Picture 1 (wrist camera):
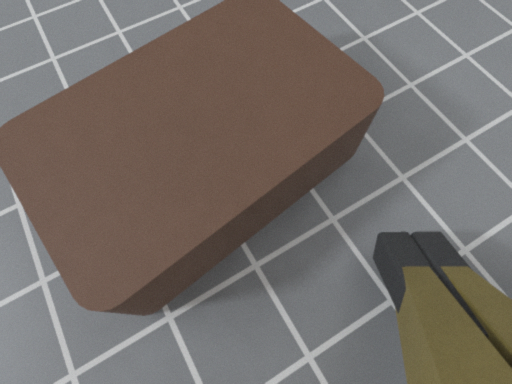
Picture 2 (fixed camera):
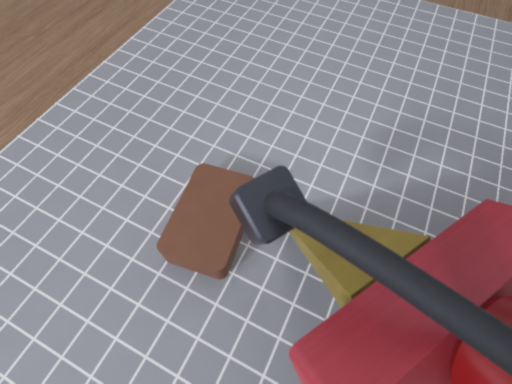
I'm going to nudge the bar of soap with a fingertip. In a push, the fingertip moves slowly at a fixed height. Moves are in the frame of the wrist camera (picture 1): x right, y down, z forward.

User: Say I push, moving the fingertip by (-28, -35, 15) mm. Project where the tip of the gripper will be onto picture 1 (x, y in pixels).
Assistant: (296, 130)

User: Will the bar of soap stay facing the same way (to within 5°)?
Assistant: No
